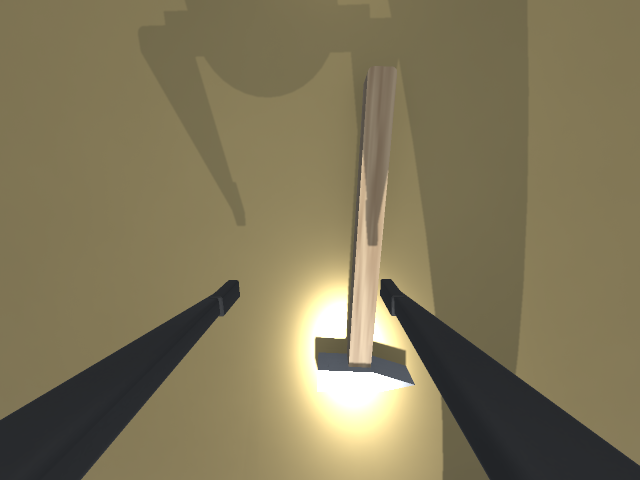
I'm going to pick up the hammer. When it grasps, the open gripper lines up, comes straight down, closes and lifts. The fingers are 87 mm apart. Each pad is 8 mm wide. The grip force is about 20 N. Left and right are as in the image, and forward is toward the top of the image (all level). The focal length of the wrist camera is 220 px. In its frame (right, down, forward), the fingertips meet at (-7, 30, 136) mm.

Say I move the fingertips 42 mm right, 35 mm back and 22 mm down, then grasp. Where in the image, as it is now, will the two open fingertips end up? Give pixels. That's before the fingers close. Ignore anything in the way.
(309, 319) and (427, 319)

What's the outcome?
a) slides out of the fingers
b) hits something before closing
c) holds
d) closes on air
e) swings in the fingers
d
